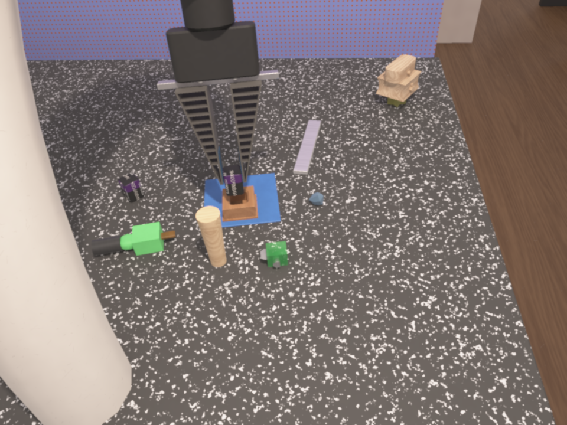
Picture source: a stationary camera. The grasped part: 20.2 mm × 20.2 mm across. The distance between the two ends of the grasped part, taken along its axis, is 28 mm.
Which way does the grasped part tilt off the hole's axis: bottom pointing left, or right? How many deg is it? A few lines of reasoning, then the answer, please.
Bottom at (235, 190)
20 mm back along its center line: (232, 176)
If it were straight, that would be at (232, 176)
The difference has a component of 0.3 px right
At about 0.89 px/mm, that's 0.3 / 0.89 = 0.3 mm
Its top leans asin(0.3 / 20) = 1° that way, so its bottom points left
Final answer: 1° left
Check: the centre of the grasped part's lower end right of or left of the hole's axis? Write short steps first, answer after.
Bottom at (235, 190), hole at (238, 197)
Gap along the axis ≈ 11.9 mm
Pushed straight in, it lands at (236, 198)
Its miss has a component of 2.0 px left
Scale that way ≈ 0.86 px/mm
Offset = 2.0 / 0.86 = 2.3 mm
Final answer: Left
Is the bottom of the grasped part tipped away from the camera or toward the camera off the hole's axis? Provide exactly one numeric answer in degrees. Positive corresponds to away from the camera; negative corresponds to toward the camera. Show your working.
If it were straight, the grasped part would be seen about 50° from end-on
It's seen about 54° from end-on
Its top leans 54 - 50 = 4° away from the camera, so its bottom points toward the camera
Final answer: -4
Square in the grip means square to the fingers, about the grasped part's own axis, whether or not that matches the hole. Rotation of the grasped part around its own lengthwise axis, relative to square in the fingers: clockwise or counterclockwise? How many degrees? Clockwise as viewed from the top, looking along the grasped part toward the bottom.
2° counterclockwise
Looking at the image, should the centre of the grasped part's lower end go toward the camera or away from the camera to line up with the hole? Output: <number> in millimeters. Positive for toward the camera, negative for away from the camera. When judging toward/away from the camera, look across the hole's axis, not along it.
-1.1
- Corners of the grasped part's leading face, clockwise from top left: (226, 186), (242, 184), (243, 194), (226, 196)
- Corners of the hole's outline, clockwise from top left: (229, 192), (246, 190), (247, 202), (229, 204)
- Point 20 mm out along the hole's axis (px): (236, 183)
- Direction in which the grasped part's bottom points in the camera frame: [0.05, 0.77, 0.64]
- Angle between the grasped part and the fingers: 7°
